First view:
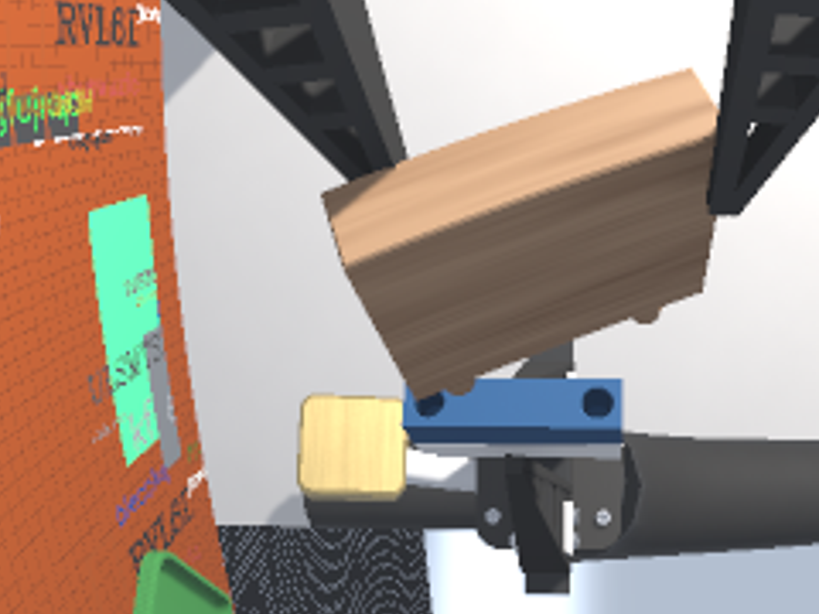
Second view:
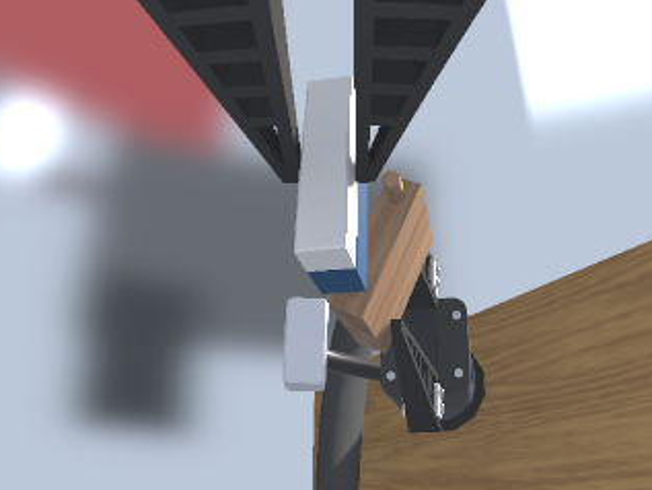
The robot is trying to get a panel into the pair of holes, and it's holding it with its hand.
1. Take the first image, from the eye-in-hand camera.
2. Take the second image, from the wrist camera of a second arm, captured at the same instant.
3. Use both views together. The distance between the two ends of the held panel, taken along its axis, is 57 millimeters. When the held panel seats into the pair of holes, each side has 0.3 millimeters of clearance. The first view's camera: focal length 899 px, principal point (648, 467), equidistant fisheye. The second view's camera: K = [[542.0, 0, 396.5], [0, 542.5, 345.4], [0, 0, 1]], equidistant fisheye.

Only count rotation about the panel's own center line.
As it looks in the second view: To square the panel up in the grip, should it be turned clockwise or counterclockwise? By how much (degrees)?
23 deg counterclockwise
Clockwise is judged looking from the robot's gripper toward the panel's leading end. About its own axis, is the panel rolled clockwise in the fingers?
No
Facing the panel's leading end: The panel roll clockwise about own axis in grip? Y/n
Yes
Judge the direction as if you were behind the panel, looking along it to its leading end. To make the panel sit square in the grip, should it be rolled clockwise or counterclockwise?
Clockwise
